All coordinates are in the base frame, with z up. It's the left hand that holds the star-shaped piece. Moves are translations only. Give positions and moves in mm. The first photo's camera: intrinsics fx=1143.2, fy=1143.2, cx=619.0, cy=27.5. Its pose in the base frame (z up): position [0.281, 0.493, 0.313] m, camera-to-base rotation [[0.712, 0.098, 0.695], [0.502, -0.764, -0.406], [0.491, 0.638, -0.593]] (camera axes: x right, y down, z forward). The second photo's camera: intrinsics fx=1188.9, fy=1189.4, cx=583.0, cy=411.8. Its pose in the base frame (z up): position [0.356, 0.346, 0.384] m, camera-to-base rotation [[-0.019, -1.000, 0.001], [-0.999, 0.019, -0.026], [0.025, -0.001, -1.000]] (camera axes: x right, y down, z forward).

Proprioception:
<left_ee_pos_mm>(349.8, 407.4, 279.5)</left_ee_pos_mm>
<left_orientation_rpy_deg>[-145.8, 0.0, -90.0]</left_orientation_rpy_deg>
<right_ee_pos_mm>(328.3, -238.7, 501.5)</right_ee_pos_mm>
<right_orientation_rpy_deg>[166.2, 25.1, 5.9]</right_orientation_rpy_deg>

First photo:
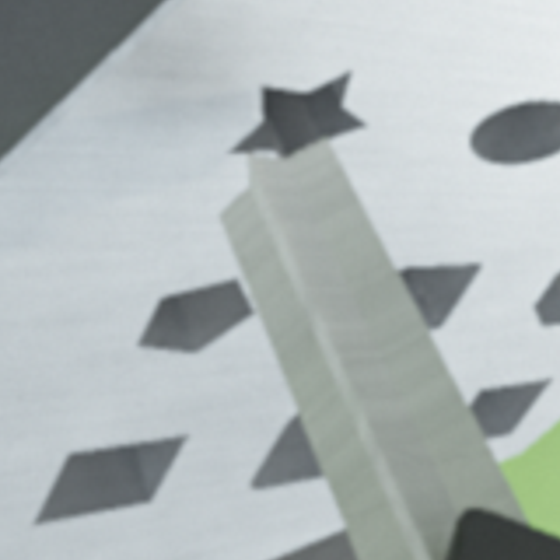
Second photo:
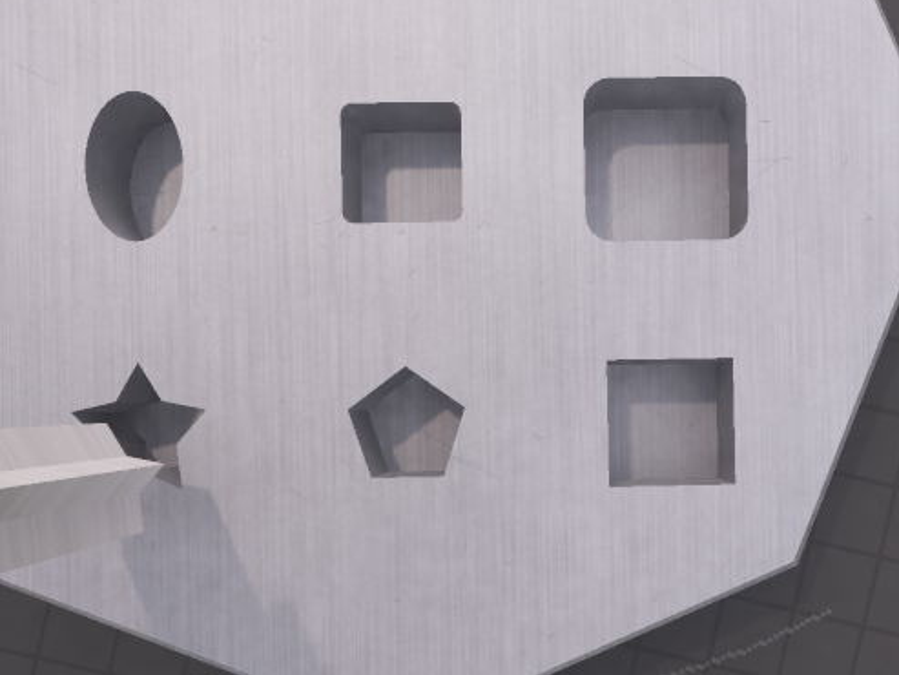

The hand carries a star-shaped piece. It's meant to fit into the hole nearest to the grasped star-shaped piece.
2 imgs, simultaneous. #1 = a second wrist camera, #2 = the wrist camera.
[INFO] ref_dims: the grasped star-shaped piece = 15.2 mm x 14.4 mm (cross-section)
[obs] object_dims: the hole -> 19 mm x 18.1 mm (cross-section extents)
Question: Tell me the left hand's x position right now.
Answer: 349.8
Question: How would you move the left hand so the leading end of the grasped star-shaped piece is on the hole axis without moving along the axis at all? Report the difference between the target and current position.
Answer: (6.5, -0.2, 0.0)
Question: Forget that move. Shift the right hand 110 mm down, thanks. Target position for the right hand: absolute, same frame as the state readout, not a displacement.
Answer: (328.3, -238.7, 391.5)
